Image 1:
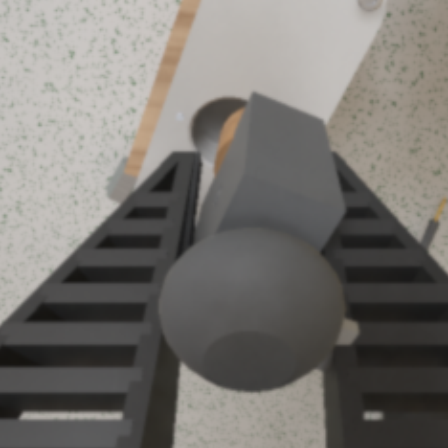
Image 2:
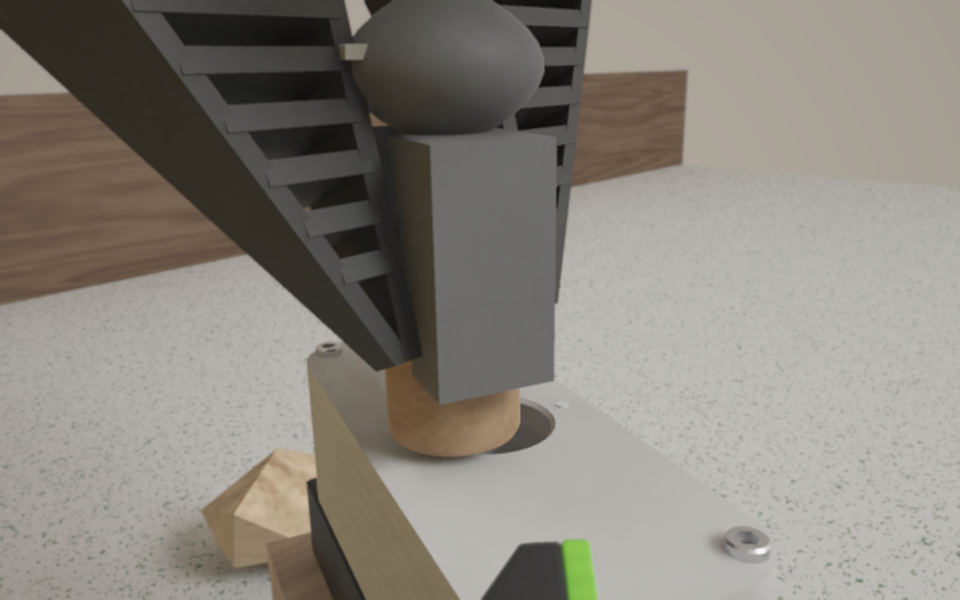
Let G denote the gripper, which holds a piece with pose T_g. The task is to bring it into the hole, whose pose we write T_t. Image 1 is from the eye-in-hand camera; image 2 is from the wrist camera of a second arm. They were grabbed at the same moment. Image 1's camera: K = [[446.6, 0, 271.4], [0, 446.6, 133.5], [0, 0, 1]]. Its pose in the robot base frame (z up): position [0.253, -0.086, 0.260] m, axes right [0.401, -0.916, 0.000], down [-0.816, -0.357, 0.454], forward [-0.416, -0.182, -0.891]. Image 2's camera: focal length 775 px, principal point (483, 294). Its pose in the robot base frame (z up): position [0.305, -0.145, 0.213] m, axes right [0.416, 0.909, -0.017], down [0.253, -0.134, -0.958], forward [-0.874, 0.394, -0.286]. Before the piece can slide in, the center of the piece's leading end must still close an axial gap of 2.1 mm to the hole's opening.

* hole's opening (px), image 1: (231, 136)
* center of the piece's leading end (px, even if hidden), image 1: (260, 140)
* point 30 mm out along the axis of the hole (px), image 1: (218, 205)
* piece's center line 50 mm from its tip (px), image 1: (253, 290)
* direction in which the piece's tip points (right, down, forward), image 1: [0.00, -0.45, 0.89]
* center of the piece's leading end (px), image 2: (454, 426)
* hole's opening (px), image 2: (487, 421)
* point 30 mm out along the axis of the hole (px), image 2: (484, 242)
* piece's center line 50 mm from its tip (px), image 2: (444, 94)
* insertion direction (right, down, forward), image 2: [0.02, 0.96, 0.29]
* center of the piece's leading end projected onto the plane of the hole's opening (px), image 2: (454, 438)
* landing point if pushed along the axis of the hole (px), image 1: (260, 136)

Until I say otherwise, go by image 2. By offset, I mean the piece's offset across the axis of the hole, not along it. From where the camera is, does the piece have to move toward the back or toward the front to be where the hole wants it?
back
